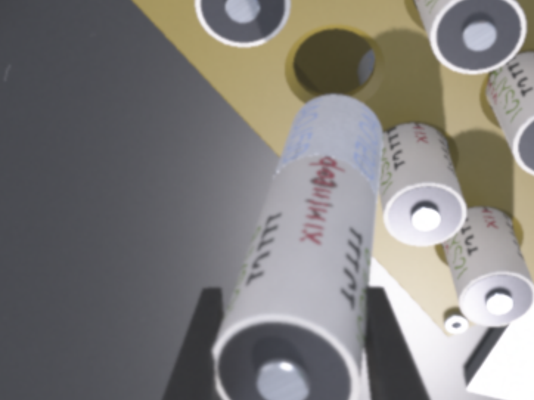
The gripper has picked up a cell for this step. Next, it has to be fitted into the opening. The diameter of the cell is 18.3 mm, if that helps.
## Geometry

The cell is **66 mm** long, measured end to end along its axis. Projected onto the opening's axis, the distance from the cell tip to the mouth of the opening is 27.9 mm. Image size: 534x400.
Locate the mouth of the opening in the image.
[334, 69]
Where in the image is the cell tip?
[336, 136]
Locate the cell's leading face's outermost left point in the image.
[291, 138]
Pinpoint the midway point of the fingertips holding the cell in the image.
[293, 310]
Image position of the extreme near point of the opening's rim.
[330, 32]
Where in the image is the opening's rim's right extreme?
[376, 64]
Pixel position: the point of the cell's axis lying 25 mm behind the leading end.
[321, 202]
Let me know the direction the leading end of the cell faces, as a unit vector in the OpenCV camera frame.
[0.19, -0.35, 0.92]
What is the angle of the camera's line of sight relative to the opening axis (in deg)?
30.2
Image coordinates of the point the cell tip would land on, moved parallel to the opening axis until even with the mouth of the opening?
[328, 66]
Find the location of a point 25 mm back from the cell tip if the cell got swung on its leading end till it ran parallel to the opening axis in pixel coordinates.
[346, 221]
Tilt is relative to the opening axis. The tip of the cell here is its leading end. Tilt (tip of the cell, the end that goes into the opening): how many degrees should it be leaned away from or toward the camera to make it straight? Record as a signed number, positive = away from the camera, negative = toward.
-9.2°
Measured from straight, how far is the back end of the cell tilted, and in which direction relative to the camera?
9.2°, toward the camera
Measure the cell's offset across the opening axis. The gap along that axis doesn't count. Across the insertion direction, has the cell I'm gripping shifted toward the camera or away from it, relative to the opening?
It has shifted toward the camera.
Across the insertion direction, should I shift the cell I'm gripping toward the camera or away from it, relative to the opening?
I should shift it away from the camera.
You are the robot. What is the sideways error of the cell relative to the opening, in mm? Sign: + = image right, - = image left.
-1.3 mm
